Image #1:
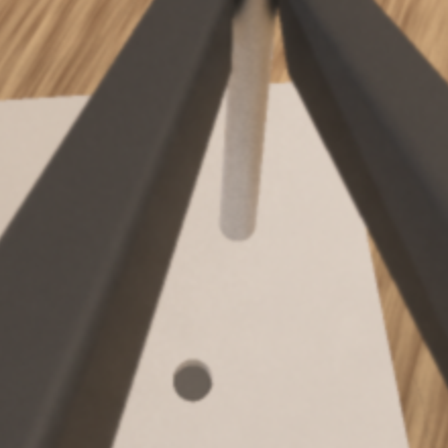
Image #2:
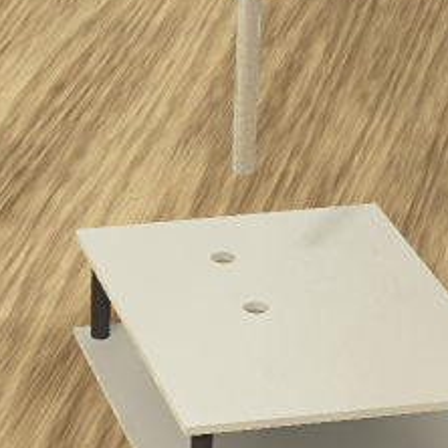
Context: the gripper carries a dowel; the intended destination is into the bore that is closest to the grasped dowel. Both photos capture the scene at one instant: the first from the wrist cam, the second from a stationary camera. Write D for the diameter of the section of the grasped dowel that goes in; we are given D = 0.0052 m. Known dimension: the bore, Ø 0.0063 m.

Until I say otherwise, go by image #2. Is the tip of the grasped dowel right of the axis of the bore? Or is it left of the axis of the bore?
Left

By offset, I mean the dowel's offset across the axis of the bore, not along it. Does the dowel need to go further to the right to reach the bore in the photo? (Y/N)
Y

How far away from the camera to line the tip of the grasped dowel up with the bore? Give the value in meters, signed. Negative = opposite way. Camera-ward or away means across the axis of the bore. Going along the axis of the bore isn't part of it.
0.006

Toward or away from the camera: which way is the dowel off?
Toward the camera

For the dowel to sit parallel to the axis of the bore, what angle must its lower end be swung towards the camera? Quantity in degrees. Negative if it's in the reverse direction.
0
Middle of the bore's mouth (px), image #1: (192, 380)
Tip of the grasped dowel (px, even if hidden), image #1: (237, 225)
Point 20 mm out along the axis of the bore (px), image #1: (195, 320)
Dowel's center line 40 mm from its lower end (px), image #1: (251, 50)
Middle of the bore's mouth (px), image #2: (256, 307)
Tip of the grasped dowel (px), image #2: (242, 171)
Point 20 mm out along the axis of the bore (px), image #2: (259, 230)
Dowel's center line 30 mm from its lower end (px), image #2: (247, 48)
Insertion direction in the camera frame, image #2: [0.02, 0.91, 0.41]
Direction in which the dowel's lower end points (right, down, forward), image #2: [0.02, 0.91, 0.41]
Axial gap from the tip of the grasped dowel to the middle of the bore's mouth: 0.038 m
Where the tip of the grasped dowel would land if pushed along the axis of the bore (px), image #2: (236, 318)
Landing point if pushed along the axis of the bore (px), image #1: (227, 347)

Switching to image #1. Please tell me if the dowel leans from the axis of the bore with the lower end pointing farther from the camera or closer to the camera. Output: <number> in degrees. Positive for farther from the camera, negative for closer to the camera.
0

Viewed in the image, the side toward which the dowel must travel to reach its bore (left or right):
Left

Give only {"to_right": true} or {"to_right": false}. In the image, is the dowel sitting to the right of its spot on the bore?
{"to_right": true}
